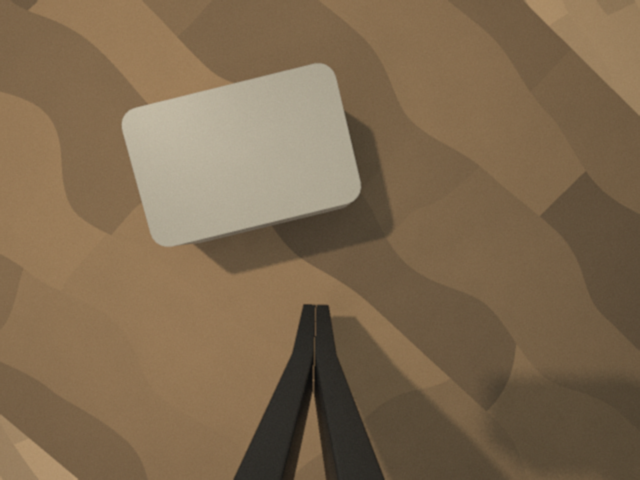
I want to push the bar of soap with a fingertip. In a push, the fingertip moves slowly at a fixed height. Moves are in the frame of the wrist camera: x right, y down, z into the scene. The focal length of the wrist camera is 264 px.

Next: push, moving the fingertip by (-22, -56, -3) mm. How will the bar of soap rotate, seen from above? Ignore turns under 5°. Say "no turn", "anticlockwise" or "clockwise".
no turn

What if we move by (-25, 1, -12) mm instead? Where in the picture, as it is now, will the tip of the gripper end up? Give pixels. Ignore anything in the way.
(248, 336)

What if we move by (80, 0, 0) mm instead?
(508, 323)

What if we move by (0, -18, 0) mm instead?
(315, 278)

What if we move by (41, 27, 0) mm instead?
(413, 388)
